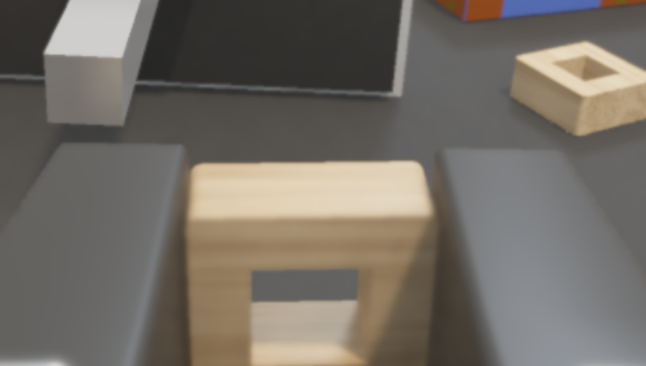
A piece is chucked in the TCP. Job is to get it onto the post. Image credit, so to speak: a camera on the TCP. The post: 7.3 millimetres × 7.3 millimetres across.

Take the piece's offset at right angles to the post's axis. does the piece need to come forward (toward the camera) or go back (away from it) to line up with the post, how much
back, 5.2 mm
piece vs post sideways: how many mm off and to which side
19.9 mm, right
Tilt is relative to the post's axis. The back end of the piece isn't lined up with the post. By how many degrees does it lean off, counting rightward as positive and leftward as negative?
+2.0°
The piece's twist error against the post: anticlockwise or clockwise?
The twist error is anticlockwise.
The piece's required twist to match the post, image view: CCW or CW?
CW
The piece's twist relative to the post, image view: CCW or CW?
CCW
